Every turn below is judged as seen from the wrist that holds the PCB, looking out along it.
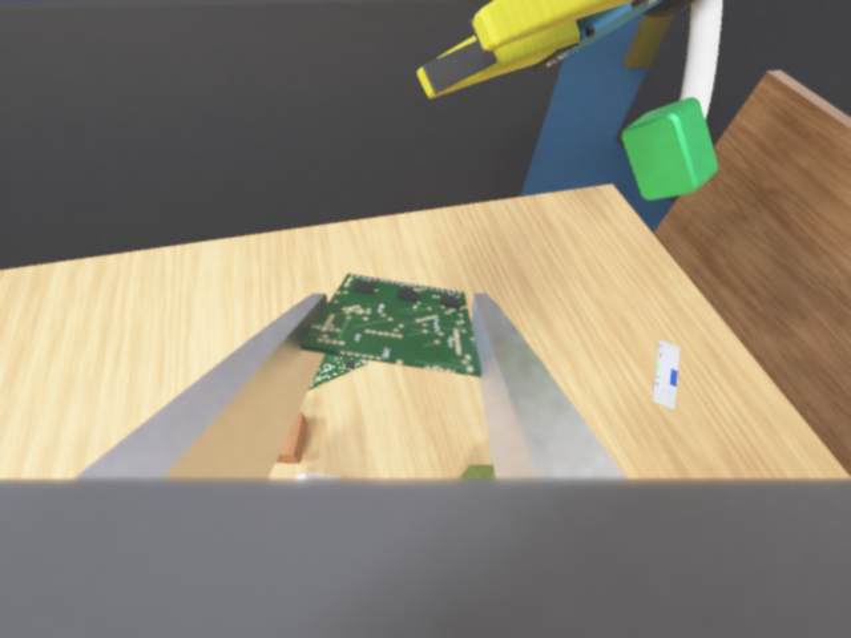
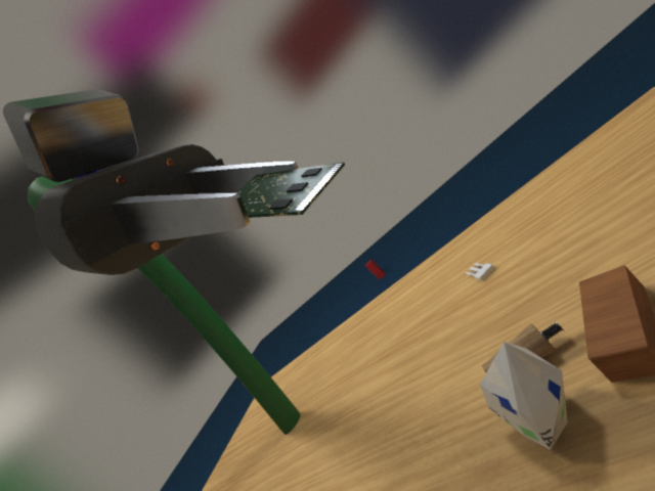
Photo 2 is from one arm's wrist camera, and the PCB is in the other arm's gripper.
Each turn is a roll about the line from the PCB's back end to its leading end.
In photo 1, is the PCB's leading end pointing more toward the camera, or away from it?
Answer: Away

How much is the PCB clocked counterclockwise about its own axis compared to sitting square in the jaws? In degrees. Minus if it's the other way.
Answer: -10
